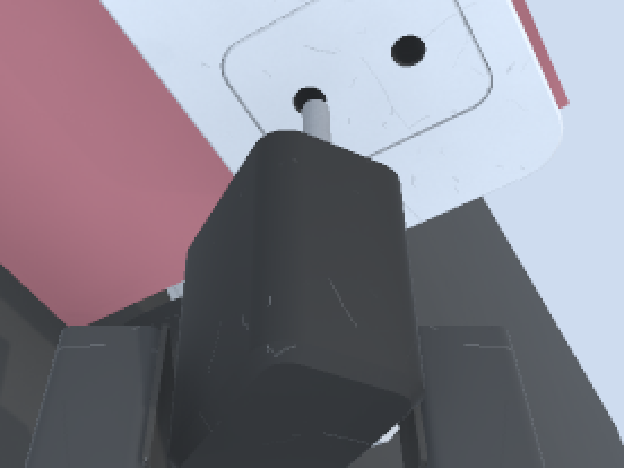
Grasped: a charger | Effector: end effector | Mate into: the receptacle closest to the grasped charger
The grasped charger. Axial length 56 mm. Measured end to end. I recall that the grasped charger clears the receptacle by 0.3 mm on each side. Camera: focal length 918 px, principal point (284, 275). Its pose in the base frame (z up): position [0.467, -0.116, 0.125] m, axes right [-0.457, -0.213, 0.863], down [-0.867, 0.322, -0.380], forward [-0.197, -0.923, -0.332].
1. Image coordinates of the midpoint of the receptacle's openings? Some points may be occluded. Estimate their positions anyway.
(357, 76)

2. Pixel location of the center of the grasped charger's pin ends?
(288, 148)

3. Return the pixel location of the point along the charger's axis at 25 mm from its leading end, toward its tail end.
(289, 259)

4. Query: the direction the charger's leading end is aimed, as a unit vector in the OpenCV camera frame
[0.00, -0.76, 0.65]

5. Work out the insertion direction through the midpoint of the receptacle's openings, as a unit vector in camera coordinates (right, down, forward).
[-0.01, -0.67, 0.74]

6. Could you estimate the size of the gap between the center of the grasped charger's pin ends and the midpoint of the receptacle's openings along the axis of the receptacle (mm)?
10.8

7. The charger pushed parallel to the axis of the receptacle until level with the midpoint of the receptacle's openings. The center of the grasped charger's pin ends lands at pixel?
(287, 113)

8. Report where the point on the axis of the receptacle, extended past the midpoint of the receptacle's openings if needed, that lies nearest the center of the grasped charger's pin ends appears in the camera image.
(362, 111)

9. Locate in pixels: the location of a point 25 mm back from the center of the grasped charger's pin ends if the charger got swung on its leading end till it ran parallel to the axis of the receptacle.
(291, 245)

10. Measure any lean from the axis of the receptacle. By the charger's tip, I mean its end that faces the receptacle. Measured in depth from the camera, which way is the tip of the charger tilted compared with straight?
Toward the camera

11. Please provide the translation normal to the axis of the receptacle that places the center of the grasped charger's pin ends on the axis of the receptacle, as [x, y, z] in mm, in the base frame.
[0.1, 0.0, 14.0]

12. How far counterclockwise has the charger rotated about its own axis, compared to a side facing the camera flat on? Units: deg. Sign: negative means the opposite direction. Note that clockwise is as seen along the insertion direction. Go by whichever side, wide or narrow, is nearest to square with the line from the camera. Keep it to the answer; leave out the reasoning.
-27

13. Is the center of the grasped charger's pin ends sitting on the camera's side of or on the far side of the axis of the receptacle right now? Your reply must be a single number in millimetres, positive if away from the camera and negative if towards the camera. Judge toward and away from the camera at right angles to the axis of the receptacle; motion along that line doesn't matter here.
+5.9

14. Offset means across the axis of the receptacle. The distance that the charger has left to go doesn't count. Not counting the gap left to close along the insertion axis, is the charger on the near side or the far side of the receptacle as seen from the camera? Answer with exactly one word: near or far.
far

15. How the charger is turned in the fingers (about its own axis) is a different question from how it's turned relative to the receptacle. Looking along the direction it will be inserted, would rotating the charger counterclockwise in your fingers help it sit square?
Yes

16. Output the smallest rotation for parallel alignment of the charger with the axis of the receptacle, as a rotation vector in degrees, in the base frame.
[4, 2, -6]

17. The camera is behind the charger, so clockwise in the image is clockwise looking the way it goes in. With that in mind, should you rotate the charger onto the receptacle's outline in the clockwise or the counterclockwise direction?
Rotate it in the clockwise direction.

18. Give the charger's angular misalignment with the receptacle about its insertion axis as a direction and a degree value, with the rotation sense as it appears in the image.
anticlockwise 33 deg

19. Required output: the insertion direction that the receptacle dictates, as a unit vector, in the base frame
[0.44, -0.90, 0.00]

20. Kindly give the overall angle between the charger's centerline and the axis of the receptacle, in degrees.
7
